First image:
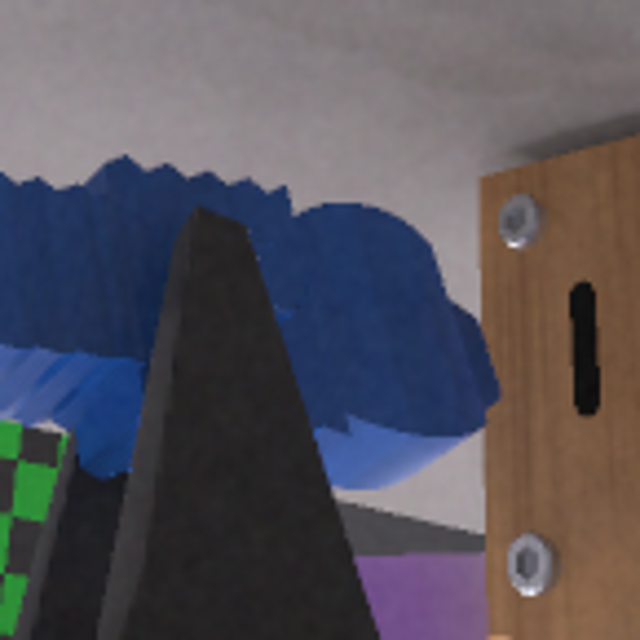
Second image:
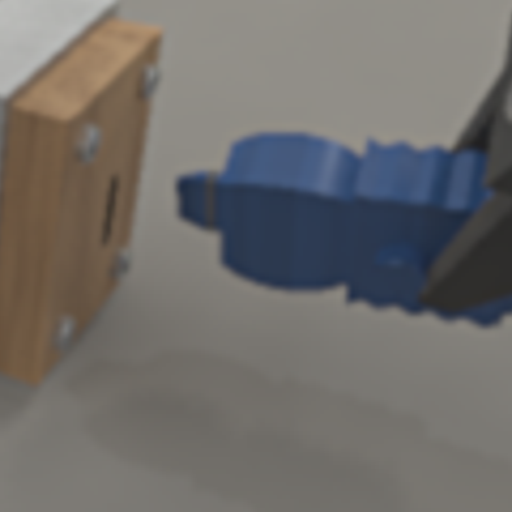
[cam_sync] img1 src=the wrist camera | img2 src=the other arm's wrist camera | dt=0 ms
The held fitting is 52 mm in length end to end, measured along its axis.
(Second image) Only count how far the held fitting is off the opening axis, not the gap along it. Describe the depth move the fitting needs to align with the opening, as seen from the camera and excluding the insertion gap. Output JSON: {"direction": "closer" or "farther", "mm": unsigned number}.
{"direction": "closer", "mm": 3.5}
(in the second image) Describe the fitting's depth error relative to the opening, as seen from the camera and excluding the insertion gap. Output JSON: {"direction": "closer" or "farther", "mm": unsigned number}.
{"direction": "farther", "mm": 3.5}
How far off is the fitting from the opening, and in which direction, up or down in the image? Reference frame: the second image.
4.1 mm up
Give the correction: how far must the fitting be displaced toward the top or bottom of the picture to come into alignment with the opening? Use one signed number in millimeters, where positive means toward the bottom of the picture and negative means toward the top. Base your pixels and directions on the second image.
+4.1 mm
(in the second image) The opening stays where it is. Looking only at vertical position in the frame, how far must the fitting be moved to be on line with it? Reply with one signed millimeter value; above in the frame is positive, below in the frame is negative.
-4.1 mm
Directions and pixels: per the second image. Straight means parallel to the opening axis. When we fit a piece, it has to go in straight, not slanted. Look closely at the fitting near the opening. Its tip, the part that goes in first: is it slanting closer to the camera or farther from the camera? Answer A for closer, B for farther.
A
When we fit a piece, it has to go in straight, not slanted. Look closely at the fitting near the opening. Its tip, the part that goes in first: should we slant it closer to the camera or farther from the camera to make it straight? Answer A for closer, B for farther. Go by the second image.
B
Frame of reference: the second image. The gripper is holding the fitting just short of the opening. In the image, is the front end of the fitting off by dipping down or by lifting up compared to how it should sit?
down
